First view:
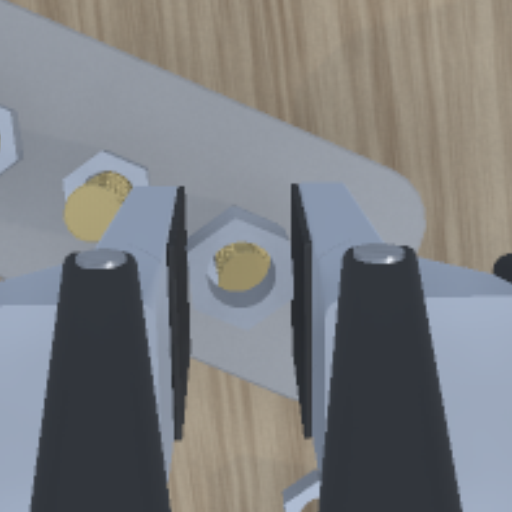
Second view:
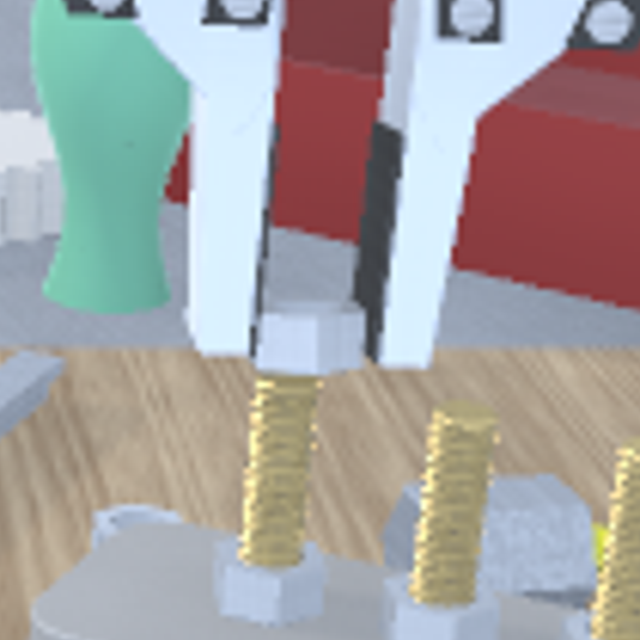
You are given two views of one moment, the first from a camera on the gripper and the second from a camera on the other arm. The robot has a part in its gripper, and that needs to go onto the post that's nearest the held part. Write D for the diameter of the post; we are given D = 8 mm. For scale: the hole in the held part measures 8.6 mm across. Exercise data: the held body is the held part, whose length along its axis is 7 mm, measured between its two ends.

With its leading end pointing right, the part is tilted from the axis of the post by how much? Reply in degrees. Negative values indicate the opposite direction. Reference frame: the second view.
3
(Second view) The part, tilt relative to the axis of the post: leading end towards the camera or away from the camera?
towards
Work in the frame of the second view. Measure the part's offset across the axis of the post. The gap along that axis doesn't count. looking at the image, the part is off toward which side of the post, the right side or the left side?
the right side
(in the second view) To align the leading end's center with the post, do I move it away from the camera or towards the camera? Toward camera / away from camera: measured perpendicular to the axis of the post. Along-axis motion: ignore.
away
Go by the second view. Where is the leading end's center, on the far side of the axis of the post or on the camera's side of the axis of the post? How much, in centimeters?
camera's side, 0.29 cm
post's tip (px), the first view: [247, 279]
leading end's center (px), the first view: [237, 260]
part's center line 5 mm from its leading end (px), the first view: [240, 271]
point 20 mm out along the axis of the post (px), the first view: [255, 307]
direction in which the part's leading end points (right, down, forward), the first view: [-0.06, -0.28, 0.96]
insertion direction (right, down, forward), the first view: [-0.01, -0.14, 0.99]
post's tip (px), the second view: [287, 377]
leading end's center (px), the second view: [304, 364]
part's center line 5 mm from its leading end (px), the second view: [305, 322]
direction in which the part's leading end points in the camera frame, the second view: [0.01, 0.94, 0.34]
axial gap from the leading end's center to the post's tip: 0.29 cm
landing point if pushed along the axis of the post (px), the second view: [301, 387]
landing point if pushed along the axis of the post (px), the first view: [236, 256]
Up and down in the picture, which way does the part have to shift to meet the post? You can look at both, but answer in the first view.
Down
